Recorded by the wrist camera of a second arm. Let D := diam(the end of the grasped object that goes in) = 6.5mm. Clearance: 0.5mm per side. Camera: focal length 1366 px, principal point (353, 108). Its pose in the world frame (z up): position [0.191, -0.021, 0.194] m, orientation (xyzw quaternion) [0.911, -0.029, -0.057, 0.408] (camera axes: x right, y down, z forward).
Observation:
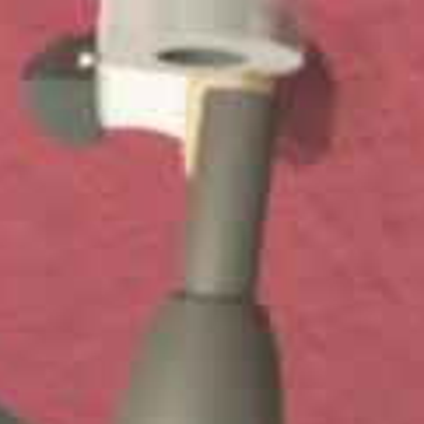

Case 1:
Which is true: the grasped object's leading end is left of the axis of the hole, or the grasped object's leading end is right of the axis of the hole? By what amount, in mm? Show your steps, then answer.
Tip at (241, 92), hole at (201, 58)
Gap along the axis ≈ 2.0 mm
Pushed straight in, it lands at (242, 68)
Its miss has a component of 41.6 px right
Scale that way ≈ 12.5 px/mm
Offset = 41.6 / 12.5 = 3.3 mm
So: 3.3 mm right

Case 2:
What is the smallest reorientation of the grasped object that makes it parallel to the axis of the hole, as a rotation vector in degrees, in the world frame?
[-3, 5, 3]

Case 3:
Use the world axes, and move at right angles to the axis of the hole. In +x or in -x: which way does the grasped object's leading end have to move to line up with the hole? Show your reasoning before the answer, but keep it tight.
Move right ≈ -3.3 mm, along [0.97, -0.20, -0.12]
Move away from the camera ≈ -3.3 mm, along [-0.23, -0.83, -0.50]
x: -3.3 × 0.97 + -3.3 × -0.23 = -2.4 mm
So: -x

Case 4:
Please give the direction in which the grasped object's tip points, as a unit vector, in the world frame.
[0.11, 0.56, -0.82]

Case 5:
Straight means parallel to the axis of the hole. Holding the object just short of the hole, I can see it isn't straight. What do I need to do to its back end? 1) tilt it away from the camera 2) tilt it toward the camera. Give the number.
2

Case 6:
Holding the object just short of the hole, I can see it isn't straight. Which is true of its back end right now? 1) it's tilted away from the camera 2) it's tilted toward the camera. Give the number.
1

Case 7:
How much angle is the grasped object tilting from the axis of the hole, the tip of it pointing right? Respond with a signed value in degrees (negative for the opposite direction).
+5

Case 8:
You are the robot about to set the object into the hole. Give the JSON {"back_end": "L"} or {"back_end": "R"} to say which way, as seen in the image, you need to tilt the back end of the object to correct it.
{"back_end": "R"}

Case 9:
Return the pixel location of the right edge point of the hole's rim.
(248, 59)

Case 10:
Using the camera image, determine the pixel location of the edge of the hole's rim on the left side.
(154, 56)

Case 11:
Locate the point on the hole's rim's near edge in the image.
(201, 47)

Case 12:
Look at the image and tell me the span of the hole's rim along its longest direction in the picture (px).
94

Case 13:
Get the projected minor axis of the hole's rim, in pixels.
20

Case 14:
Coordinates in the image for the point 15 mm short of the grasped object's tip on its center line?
(218, 277)

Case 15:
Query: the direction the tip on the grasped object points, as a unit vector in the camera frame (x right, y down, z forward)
[0.11, -0.99, 0.11]
